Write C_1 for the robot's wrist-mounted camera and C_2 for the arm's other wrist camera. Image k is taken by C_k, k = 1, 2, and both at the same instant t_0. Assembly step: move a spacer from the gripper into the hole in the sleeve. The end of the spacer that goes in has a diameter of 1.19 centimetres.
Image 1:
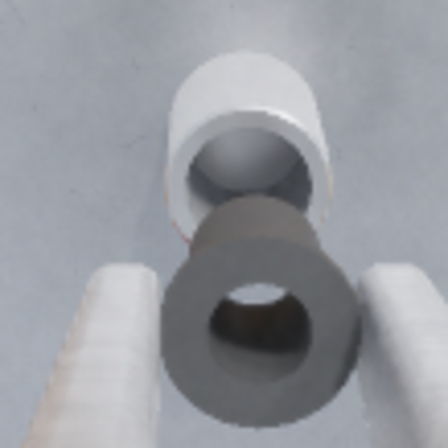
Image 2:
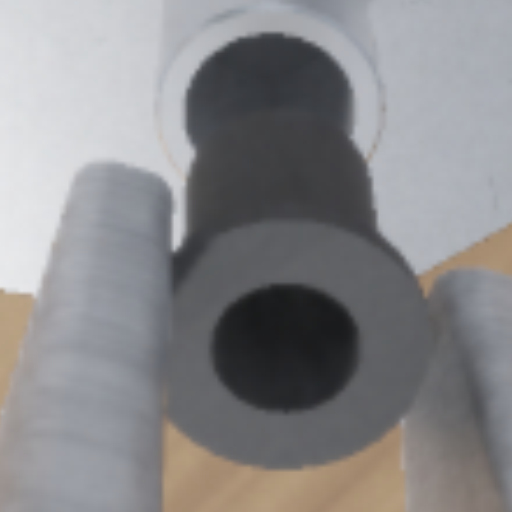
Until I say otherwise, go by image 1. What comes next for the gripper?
Move the spacer 1.9 mm toward the camera. Then slide it straight in.
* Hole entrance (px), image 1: [248, 188]
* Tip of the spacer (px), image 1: [255, 260]
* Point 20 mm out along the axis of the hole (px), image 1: [252, 251]
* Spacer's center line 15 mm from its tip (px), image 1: [258, 317]
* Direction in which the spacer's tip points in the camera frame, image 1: [0.01, -0.32, 0.95]
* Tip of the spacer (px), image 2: [278, 194]
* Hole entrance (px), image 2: [269, 113]
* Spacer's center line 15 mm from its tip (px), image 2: [284, 312]
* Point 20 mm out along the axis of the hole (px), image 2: [275, 246]
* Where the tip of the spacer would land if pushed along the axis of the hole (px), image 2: [273, 88]
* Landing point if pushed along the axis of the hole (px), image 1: [251, 207]
